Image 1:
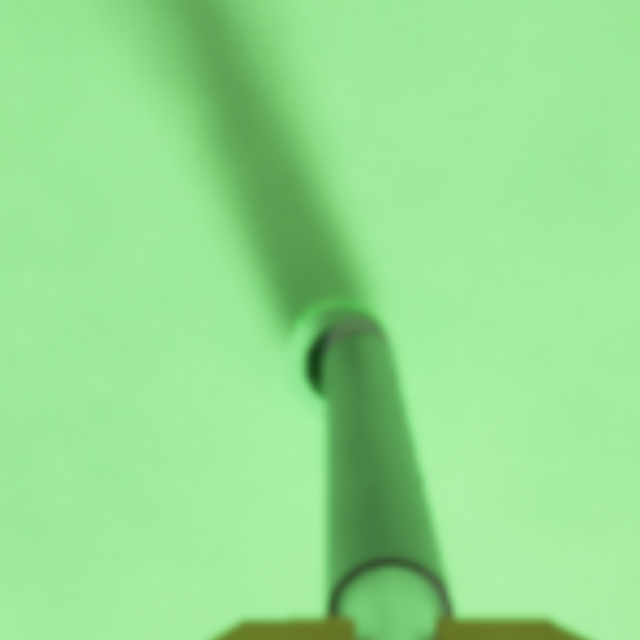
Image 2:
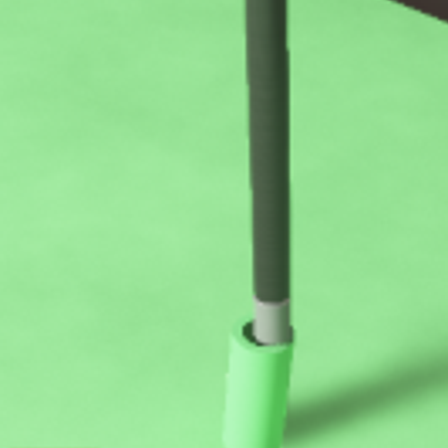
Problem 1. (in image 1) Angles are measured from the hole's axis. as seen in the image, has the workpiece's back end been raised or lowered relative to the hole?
it's been lowered.
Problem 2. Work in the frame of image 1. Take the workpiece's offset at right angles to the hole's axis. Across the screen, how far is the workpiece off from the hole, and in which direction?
2.0 mm to the right
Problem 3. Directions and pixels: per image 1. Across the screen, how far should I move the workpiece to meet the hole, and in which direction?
2.0 mm to the left
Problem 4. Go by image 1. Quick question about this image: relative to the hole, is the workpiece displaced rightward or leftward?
It's displaced rightward.
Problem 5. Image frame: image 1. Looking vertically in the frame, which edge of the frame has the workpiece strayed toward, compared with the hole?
The top edge
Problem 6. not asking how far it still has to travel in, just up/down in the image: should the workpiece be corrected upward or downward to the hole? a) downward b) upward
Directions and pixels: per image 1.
a
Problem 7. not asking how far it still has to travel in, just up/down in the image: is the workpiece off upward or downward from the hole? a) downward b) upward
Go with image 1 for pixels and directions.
b
